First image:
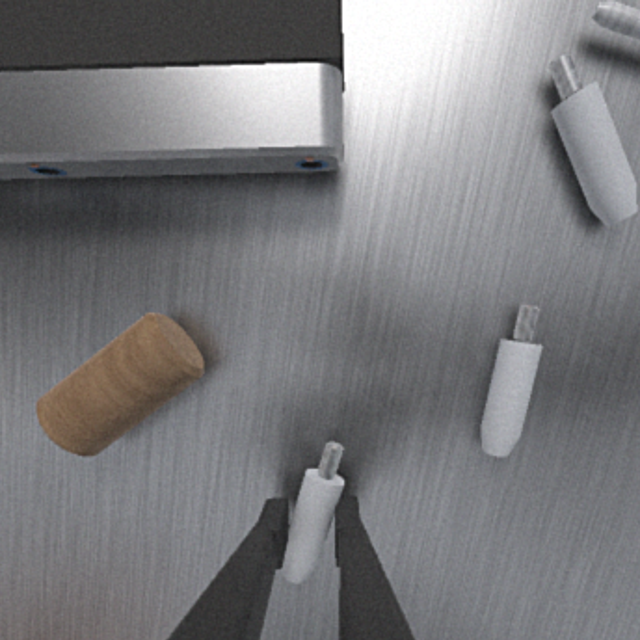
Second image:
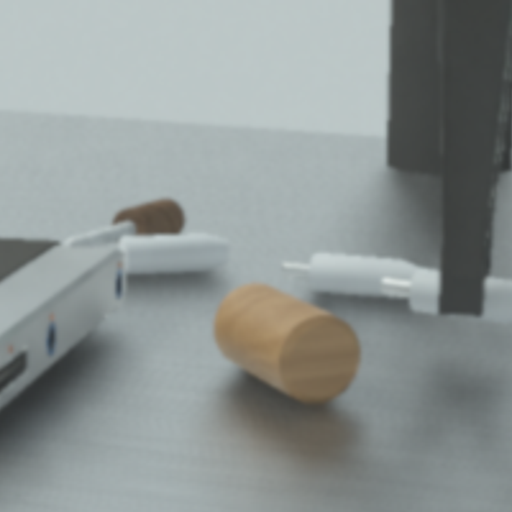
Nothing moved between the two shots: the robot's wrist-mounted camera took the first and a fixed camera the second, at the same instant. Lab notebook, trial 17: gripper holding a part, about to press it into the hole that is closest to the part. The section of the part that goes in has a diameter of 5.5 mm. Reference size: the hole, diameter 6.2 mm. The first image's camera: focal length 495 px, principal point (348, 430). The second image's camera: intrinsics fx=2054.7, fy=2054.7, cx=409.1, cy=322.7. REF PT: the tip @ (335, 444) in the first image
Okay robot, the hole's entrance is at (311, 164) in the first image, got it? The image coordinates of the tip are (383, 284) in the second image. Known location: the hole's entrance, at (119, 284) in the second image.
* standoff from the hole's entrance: 78 mm
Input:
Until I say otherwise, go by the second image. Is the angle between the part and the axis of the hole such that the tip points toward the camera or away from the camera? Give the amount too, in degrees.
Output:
away, 18°
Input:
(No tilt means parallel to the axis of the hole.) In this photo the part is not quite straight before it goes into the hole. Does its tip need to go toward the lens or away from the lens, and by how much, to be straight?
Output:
Toward the lens, 18°
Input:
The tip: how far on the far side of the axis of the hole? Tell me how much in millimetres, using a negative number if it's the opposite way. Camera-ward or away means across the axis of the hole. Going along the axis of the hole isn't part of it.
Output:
4
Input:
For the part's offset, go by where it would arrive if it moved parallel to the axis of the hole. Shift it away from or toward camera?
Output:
Toward
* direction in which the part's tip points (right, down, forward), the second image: [-0.91, -0.13, 0.39]
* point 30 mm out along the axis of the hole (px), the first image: (315, 279)
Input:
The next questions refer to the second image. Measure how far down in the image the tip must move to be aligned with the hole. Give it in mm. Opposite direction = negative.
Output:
4
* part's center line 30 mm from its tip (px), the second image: (477, 297)
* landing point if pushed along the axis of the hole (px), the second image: (122, 271)
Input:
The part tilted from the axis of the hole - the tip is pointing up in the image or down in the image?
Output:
up
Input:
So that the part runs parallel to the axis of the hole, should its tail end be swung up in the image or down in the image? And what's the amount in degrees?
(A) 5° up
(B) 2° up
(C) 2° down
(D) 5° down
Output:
A
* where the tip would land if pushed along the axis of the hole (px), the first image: (327, 161)
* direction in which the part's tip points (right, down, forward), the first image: [0.29, -0.93, -0.24]
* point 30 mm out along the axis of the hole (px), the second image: (219, 289)
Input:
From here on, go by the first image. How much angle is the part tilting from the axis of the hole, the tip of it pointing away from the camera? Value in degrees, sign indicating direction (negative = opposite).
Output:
-2
